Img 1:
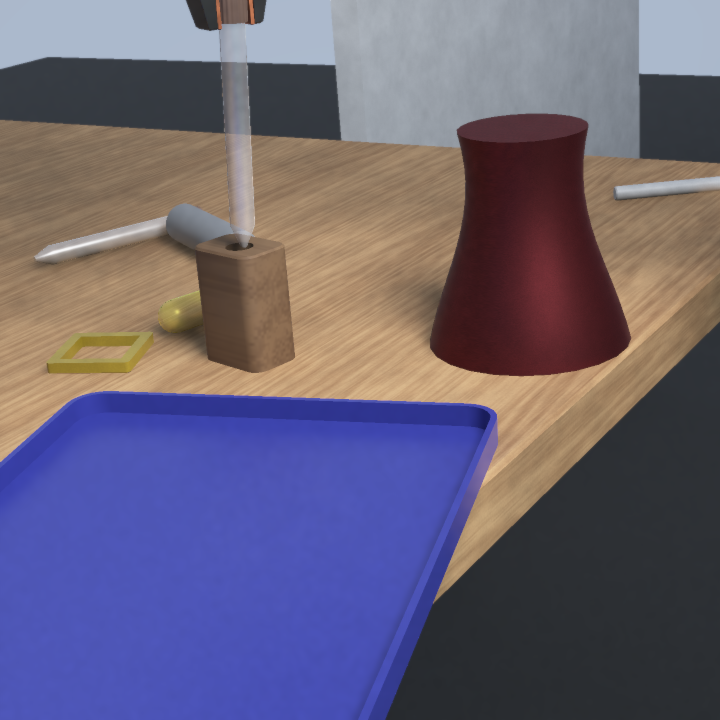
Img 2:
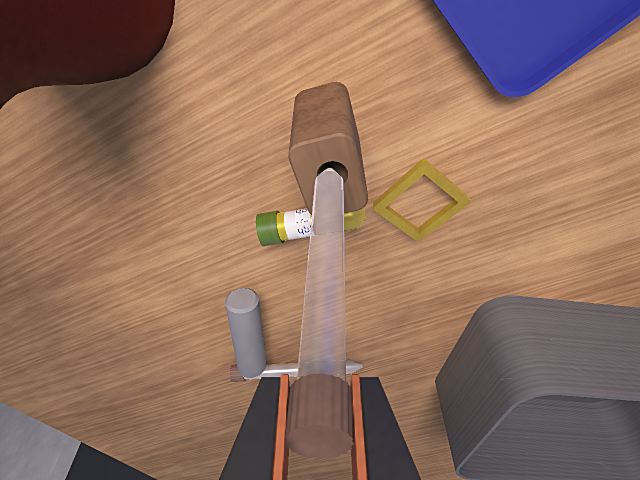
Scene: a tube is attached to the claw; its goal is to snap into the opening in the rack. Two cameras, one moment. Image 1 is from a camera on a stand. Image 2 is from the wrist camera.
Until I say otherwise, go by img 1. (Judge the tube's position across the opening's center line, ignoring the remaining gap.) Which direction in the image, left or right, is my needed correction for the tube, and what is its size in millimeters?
Left, 2 mm

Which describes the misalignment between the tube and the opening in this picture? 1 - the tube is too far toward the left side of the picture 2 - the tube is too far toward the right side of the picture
2

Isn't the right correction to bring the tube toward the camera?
No

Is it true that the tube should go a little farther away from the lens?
Yes

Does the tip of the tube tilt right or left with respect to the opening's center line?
left

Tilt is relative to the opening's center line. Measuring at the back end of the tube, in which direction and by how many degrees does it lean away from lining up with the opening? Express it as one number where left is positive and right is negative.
-3°

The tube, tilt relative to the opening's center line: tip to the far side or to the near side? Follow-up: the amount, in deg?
far side, 1 degree

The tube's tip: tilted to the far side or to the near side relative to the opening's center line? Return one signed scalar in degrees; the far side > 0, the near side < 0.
1
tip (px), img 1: [243, 246]
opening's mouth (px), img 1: [239, 246]
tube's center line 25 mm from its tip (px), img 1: [240, 190]
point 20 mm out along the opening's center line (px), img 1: [234, 201]
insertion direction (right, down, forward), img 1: [0.07, 0.93, 0.36]
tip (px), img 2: [329, 170]
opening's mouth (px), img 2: [332, 174]
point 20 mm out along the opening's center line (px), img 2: [333, 204]
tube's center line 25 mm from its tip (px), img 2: [328, 206]
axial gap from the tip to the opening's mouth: 0.000 m
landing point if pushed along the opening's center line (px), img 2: [329, 170]
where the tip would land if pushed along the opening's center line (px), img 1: [243, 247]

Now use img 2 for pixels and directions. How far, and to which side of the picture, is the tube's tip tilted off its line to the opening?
2° to the right

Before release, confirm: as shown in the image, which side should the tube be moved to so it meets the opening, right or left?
Right

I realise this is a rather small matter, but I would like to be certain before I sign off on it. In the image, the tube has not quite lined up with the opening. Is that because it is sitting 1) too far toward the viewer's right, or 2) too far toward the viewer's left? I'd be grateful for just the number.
2

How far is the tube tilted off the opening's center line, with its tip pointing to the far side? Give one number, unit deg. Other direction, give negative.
2
